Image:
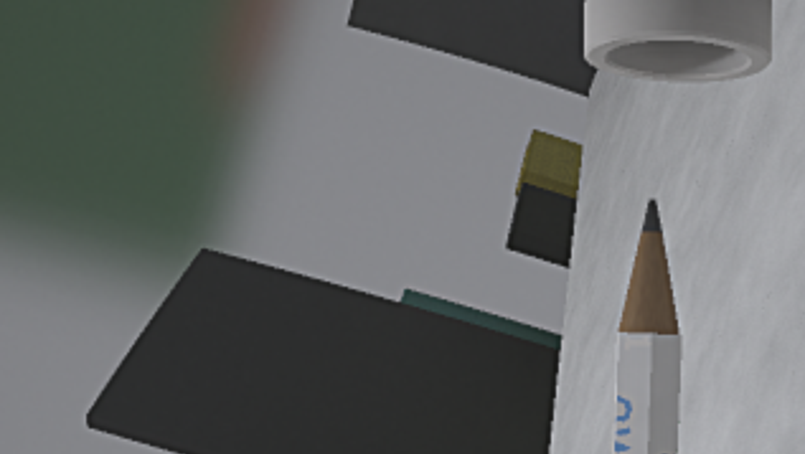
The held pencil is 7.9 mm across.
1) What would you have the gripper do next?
It's lined up and straight, so push it straight in.
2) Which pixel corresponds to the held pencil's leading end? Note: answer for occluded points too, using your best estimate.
(652, 199)
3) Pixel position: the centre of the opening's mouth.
(677, 60)
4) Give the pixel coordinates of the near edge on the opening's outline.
(678, 41)
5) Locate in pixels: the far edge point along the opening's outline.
(676, 77)
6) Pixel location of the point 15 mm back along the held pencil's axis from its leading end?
(648, 335)
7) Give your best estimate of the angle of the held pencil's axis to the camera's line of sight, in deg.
83
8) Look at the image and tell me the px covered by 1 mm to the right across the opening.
9.0
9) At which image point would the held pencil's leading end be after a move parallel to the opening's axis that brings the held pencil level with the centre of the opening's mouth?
(655, 59)
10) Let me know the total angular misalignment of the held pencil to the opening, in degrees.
0
